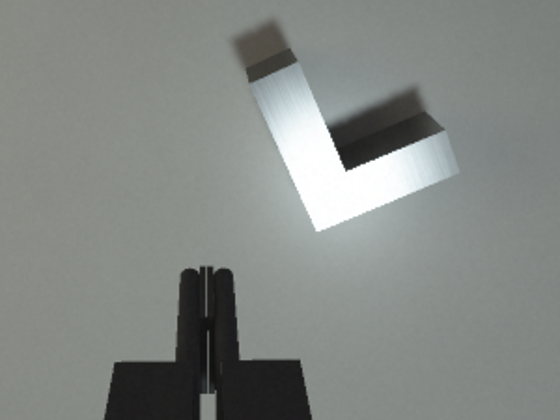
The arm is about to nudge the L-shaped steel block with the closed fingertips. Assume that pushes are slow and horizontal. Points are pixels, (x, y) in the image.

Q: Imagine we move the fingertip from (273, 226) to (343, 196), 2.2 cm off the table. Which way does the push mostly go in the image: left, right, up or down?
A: right

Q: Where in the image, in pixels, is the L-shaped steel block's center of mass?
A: (338, 148)

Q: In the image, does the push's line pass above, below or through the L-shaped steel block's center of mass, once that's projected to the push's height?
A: Below it

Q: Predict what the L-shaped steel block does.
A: It slides, and turns counterclockwise by about 25° (seen from above).
